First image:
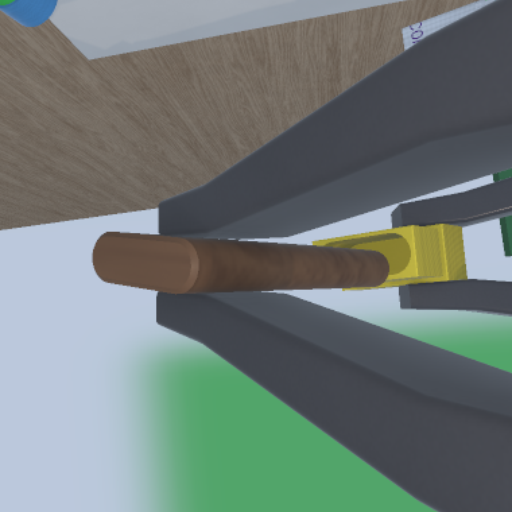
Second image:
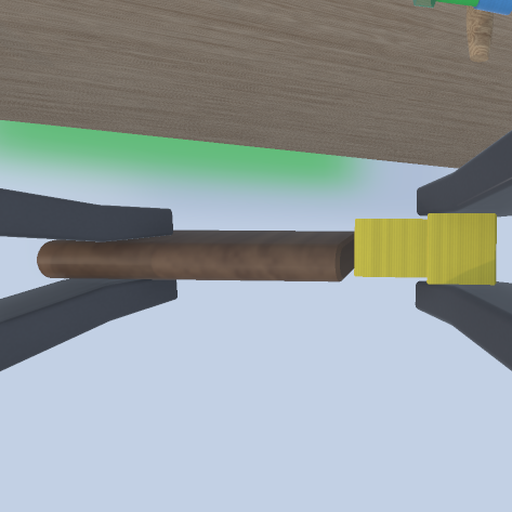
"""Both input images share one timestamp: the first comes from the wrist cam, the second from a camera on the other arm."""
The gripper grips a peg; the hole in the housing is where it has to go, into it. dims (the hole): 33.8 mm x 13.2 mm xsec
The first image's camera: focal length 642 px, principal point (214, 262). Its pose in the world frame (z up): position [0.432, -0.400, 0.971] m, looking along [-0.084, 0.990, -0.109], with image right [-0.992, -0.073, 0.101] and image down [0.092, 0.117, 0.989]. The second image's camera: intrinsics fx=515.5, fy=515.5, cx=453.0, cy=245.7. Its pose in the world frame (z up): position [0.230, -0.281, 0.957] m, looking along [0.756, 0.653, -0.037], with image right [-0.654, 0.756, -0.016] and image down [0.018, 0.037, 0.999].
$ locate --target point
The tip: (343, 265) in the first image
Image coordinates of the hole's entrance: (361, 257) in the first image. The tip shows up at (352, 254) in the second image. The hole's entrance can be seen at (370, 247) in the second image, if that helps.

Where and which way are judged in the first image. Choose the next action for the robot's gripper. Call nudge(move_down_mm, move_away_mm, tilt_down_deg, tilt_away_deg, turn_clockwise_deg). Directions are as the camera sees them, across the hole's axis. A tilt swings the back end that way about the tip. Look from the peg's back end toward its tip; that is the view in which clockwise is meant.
nudge(-2.8, -2.8, 0, 2, -12)
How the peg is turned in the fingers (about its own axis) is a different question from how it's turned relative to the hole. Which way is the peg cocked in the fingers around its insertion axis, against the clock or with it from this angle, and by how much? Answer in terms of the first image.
With the clock, 4°
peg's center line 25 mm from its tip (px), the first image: (302, 264)
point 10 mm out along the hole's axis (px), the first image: (346, 257)
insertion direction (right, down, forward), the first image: [0.65, 0.02, 0.76]
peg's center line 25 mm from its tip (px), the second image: (274, 254)
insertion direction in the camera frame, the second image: [1.00, 0.01, -0.08]
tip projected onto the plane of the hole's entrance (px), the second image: (372, 255)
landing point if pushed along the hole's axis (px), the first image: (353, 265)
